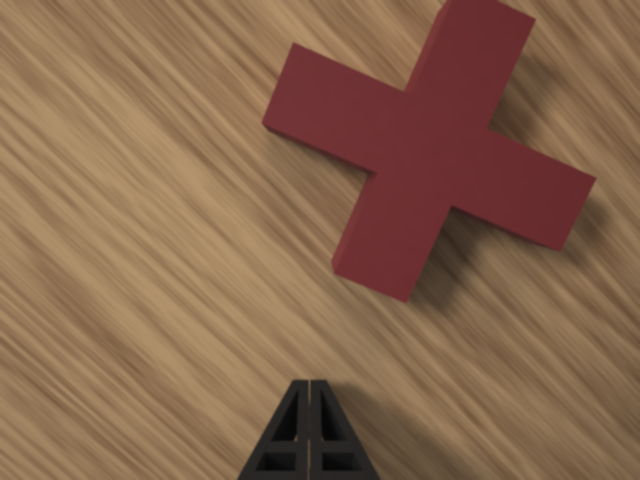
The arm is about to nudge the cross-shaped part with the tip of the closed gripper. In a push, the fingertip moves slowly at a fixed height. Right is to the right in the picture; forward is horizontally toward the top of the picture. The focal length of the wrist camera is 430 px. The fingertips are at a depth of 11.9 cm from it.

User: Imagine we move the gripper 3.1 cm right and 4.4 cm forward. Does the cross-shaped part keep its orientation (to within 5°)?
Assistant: No.
